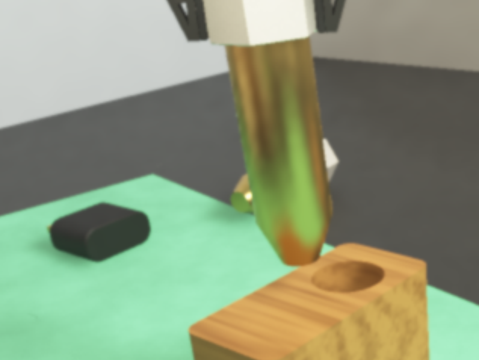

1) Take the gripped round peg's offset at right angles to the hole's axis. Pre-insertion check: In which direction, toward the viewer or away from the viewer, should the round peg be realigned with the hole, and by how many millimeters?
Away from the viewer, 7 mm
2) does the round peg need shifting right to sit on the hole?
yes
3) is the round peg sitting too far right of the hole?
no
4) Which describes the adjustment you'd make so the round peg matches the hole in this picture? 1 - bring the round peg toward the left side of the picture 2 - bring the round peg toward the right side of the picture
2
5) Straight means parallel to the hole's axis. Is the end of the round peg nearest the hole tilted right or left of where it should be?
right
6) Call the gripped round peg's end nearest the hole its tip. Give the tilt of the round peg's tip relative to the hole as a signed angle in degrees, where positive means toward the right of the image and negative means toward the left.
+2°
